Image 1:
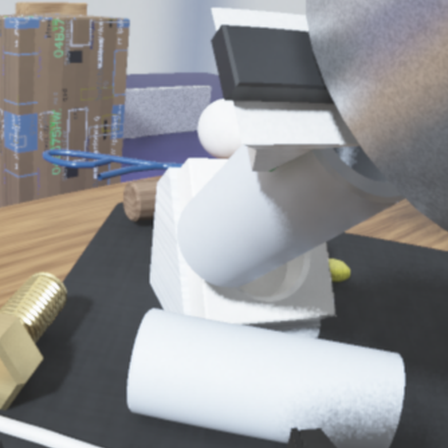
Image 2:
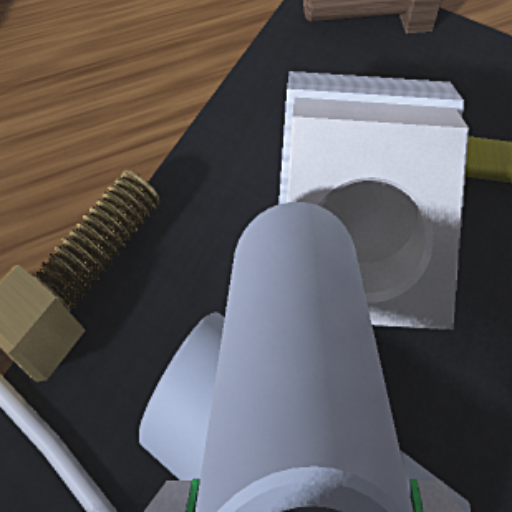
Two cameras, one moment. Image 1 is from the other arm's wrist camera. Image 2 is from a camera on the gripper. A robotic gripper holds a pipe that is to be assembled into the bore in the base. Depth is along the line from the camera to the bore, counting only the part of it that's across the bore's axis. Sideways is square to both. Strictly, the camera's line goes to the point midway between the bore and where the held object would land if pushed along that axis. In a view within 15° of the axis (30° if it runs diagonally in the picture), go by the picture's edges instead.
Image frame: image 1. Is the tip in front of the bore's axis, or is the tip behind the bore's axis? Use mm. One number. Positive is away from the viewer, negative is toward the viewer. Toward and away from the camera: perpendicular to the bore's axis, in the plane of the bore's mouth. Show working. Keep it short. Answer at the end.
Image 1: tip at (225, 237), bore at (265, 250)
Image 2: tip at (295, 264), bore at (370, 240)
Let g be the gap along the axis, d the offset away from image 1's camera, and s the offset downward in image 1
s ≈ -11.9 mm
In image 1 it looks -11.3 mm out along the axis: 0.47 g + 0.88 d + 0.05 s = -11.3
In image 2 it looks 3.0 mm out along the axis: 0.53 g - 0.17 d + 0.83 s = 3.0
Solving: g = 17.4 mm, d = -21.5 mm
Final answer: -21.5
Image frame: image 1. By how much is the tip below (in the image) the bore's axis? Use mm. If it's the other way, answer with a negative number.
-11.9
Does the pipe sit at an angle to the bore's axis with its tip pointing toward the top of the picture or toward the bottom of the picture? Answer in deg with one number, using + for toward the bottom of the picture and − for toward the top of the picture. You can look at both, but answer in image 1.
2
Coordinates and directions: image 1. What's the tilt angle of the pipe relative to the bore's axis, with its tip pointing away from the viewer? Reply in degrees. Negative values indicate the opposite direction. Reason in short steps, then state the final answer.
Tip at (225, 237)
50 mm back along its center line: (291, 186)
If it were straight, that would be at (286, 197)
The difference has a component of 9.9 px away from the viewer
At about 2.87 px/mm, that's 9.9 / 2.87 = 3.4 mm
Its back end leans asin(3.4 / 50) = 4° that way, so its tip points toward the viewer
Final answer: -4
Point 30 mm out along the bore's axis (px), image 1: (300, 233)
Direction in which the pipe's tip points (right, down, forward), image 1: [-0.28, 0.19, 0.94]
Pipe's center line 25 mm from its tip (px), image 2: (297, 319)
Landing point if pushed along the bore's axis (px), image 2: (296, 230)
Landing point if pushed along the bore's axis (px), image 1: (209, 248)
